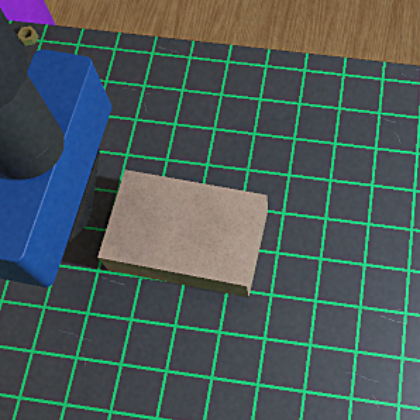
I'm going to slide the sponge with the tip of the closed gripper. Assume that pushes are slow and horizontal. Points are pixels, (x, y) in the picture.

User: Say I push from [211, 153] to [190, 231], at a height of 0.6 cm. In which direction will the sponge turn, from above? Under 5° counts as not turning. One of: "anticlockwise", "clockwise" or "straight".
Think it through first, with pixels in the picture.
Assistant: In the picture, it goes mostly down.
The center of mass is at [186, 233]. Projected to the push's height, it's at [188, 237].
The push's line passes through the center of mass.
Pushing down, through the center of mass, slides it with almost no turn.
Answer: straight
